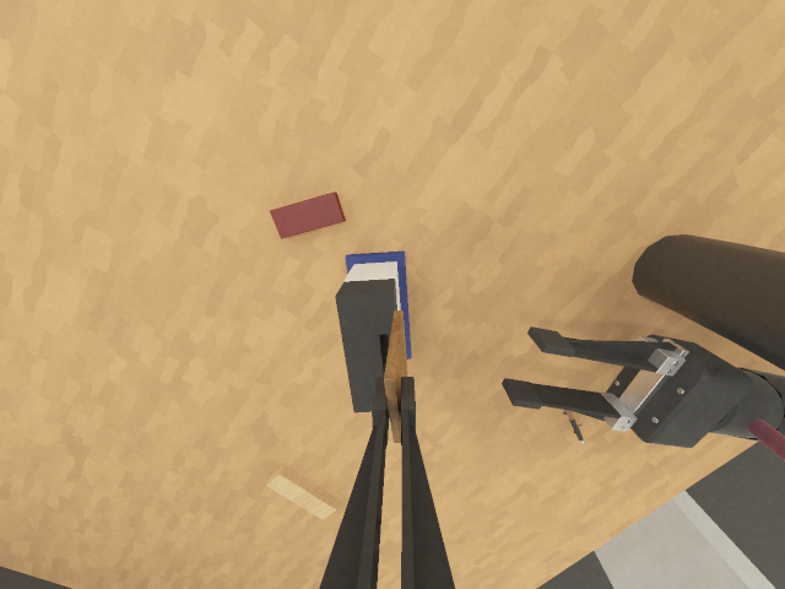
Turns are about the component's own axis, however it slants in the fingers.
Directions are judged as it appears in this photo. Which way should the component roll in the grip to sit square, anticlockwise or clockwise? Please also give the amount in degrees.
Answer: clockwise, 3.1°
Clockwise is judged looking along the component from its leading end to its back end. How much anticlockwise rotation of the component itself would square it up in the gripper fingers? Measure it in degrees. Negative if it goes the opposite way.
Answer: 3.1
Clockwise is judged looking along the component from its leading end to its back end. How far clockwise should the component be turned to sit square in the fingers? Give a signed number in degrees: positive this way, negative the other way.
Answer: -3.1
